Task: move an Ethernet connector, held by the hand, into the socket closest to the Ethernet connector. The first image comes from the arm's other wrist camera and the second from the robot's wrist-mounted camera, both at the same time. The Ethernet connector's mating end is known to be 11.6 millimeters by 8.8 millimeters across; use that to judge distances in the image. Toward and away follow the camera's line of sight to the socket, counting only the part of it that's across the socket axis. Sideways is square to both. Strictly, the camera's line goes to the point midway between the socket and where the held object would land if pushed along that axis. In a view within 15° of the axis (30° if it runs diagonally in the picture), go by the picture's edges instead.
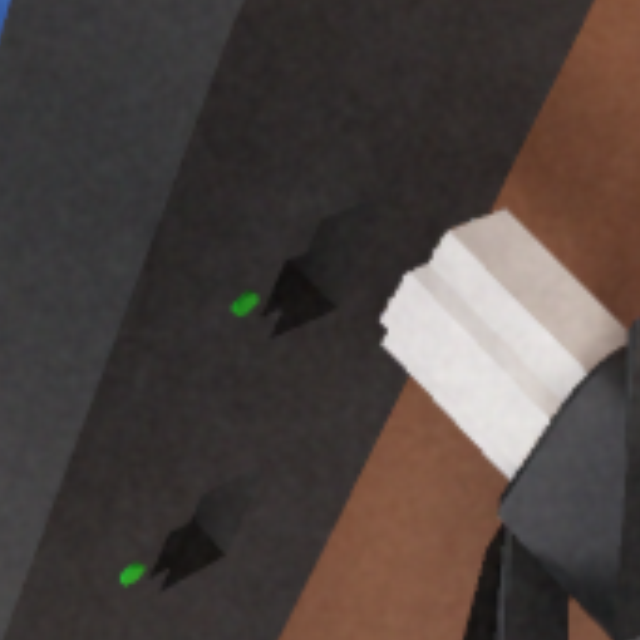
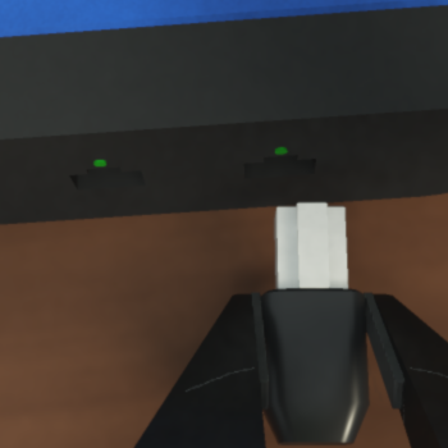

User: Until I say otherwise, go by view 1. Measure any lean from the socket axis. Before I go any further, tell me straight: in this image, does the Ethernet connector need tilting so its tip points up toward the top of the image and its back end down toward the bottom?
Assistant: No

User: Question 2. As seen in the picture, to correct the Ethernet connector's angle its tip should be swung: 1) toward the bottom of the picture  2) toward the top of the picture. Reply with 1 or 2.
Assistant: 1

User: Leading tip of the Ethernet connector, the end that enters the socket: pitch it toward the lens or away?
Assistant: Away

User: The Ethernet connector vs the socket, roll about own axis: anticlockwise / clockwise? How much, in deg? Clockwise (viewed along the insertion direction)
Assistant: clockwise, 2 degrees

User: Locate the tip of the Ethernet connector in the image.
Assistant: (441, 273)

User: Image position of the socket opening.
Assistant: (330, 265)

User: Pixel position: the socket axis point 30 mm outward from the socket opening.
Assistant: (614, 543)

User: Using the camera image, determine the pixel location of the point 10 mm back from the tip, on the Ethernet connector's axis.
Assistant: (533, 368)

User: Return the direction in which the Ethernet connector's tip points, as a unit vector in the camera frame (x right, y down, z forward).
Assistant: [-0.70, -0.63, 0.34]

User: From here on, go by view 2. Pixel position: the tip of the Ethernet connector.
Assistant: (308, 212)

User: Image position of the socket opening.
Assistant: (279, 168)

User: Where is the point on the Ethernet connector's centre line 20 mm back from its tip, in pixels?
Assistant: (312, 324)

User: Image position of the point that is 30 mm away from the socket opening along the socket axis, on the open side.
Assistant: (293, 338)

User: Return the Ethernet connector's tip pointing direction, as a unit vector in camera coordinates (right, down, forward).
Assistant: [0.00, -0.96, 0.27]

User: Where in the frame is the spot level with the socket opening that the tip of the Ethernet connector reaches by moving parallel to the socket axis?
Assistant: (305, 172)

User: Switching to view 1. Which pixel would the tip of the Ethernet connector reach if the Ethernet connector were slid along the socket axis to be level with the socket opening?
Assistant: (375, 211)
